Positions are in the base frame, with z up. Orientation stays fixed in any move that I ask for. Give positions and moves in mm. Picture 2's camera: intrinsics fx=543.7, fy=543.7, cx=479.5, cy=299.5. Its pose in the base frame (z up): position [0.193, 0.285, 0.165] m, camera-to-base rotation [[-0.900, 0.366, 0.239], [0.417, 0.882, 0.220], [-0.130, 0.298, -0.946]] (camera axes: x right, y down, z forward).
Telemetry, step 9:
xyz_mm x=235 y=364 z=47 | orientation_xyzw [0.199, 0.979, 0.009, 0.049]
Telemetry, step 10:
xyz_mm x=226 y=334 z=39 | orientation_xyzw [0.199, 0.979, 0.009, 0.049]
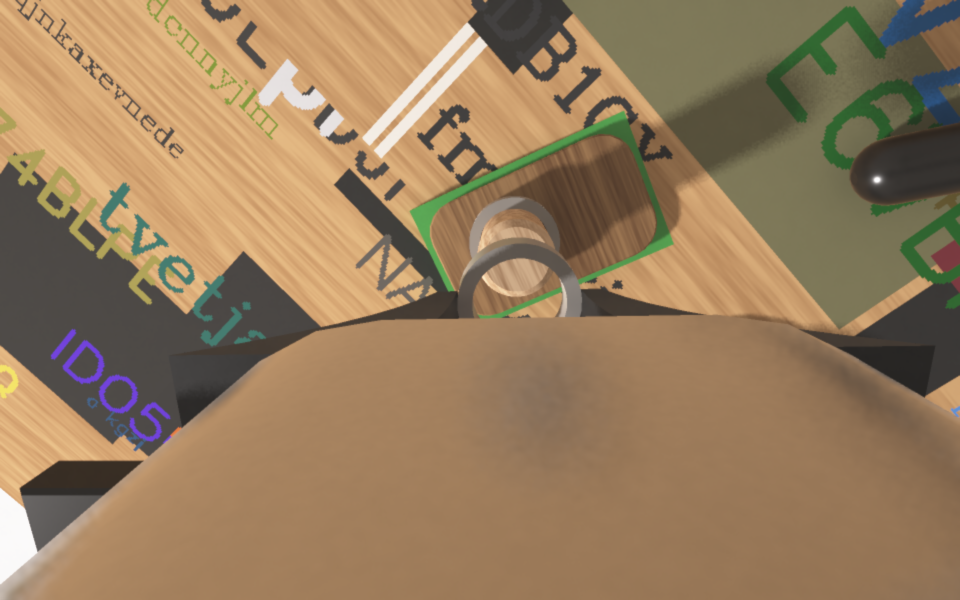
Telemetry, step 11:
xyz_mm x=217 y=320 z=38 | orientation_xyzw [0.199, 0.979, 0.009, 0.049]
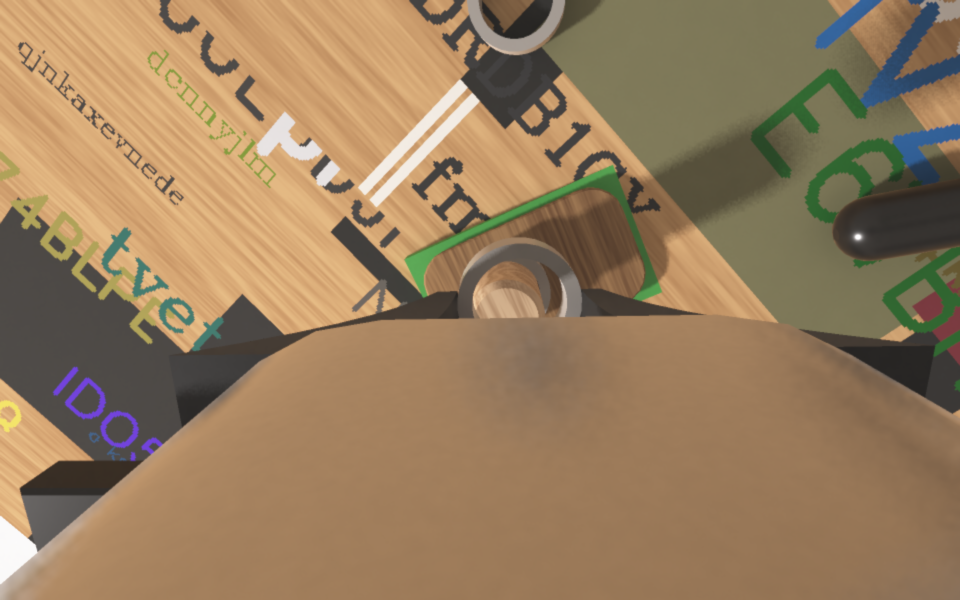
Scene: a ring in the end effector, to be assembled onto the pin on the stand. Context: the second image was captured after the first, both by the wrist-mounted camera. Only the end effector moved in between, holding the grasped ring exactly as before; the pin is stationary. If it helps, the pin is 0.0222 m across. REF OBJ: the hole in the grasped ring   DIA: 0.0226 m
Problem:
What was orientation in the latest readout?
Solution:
[0.199, 0.979, 0.009, 0.049]
